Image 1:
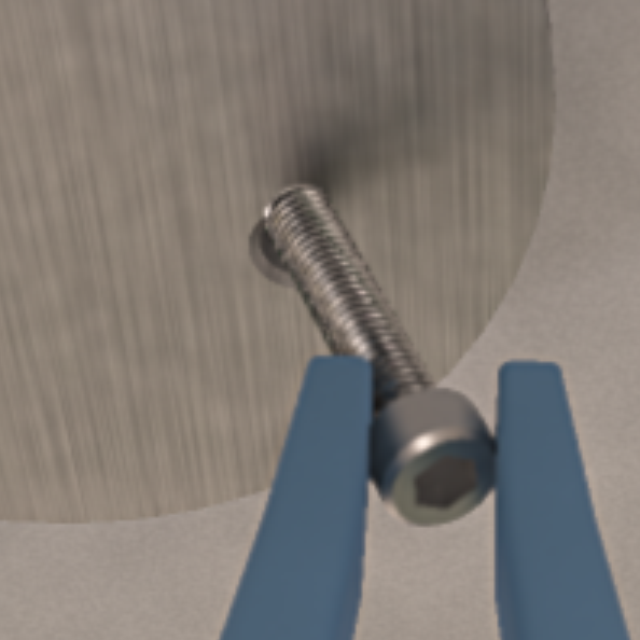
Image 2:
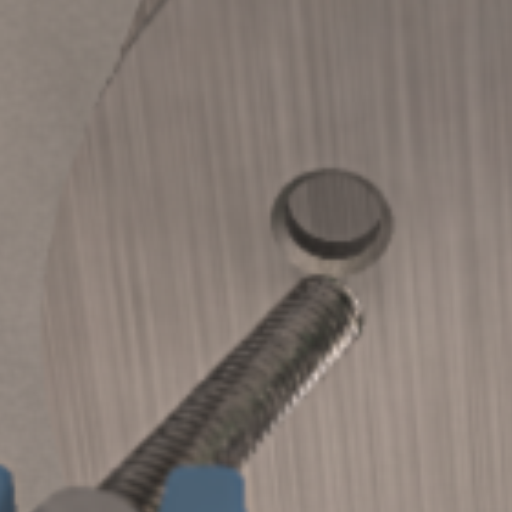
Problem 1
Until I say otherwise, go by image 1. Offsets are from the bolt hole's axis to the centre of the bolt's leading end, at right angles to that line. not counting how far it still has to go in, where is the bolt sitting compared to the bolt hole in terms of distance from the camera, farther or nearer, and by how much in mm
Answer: nearer, 5.6 mm

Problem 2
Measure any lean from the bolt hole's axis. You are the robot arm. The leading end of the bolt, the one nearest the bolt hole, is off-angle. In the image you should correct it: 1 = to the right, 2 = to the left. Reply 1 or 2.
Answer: 1
